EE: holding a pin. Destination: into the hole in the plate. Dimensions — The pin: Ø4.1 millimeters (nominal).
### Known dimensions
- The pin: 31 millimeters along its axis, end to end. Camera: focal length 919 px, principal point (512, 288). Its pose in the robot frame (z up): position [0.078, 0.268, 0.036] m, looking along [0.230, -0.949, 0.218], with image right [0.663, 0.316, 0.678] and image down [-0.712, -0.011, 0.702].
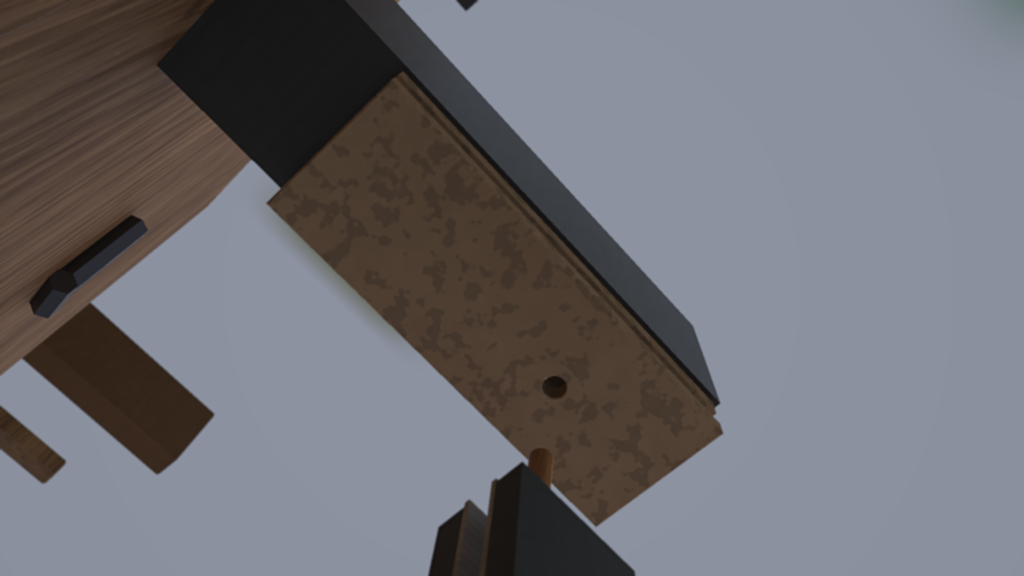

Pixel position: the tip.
(541, 458)

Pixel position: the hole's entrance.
(554, 387)

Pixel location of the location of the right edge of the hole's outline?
(566, 388)

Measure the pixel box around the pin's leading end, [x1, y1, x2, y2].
[528, 447, 553, 469]

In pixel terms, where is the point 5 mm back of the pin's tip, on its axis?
(539, 474)

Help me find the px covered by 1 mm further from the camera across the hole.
4.9

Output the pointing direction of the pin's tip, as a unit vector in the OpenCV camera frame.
[0.09, -0.33, 0.94]

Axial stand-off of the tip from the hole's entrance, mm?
21 mm

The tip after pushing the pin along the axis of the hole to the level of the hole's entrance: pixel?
(543, 399)

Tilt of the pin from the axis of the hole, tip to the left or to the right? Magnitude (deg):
2° right

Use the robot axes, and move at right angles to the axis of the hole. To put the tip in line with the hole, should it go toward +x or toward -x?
+x

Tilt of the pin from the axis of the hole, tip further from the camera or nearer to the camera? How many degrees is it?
0°

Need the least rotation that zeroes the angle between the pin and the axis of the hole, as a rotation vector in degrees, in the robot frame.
[2, 1, -1]

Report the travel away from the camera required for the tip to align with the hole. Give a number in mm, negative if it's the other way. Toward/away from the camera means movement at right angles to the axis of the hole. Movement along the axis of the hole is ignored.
-3

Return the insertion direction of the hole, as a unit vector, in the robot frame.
[0.49, -0.87, 0.00]

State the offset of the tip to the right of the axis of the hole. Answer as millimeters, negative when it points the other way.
-2
